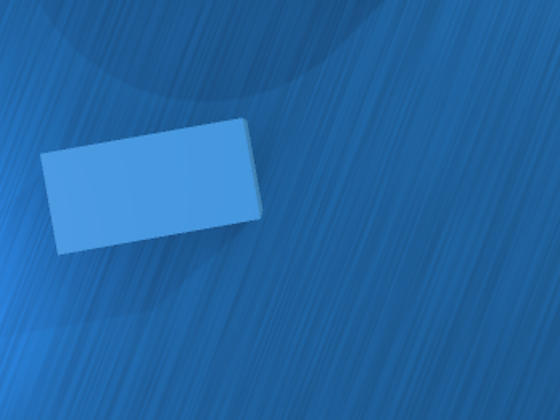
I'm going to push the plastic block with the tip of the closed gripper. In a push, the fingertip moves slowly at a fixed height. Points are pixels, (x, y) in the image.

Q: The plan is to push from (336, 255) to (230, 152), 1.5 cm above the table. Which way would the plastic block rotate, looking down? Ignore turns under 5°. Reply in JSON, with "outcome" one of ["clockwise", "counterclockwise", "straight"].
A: {"outcome": "counterclockwise"}
